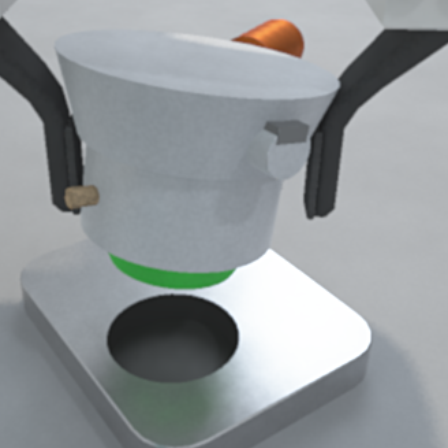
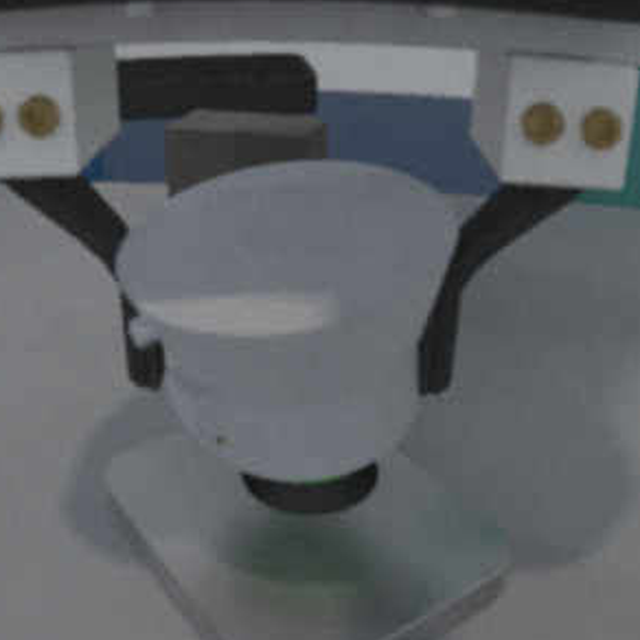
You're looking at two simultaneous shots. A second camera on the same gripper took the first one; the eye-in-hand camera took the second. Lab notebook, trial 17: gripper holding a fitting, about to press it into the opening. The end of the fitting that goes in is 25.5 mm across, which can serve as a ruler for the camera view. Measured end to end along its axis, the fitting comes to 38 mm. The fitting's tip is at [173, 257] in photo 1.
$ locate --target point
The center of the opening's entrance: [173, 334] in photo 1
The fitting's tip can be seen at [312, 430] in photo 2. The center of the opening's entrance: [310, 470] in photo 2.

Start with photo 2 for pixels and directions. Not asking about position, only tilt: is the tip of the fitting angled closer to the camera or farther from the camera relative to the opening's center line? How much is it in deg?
8 deg farther
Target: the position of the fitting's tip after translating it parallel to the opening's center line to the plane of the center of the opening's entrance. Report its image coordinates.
[311, 492]
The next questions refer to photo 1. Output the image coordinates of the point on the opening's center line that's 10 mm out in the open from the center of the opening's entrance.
[173, 293]
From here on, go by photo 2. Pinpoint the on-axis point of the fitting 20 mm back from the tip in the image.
[299, 336]
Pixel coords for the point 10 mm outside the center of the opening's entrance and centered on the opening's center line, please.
[310, 426]
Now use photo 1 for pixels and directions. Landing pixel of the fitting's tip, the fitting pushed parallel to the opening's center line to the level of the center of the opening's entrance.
[173, 313]
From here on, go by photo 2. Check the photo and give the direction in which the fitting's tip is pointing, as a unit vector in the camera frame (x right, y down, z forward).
[0.10, 0.78, 0.62]
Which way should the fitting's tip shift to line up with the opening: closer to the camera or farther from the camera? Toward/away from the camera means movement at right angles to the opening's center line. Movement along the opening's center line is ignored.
farther
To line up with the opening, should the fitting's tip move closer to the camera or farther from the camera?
farther
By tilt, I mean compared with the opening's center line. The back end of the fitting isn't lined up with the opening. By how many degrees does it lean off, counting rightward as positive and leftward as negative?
-7°
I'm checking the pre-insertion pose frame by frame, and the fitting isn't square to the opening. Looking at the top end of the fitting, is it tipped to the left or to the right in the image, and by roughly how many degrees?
To the left, about 7°
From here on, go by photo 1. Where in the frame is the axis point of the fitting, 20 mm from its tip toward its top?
[186, 159]
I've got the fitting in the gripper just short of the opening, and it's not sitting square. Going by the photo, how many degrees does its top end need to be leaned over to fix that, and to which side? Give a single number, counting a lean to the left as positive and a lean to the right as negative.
7°
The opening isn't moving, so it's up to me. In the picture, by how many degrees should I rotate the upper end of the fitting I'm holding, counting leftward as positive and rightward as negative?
7°
